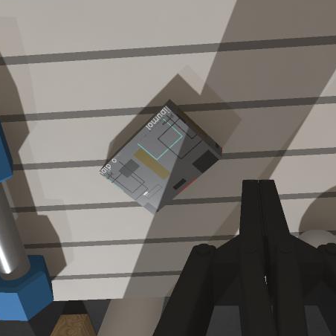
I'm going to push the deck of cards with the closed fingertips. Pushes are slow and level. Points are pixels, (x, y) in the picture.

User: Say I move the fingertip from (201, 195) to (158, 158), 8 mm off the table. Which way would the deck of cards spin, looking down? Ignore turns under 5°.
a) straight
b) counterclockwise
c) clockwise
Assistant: a
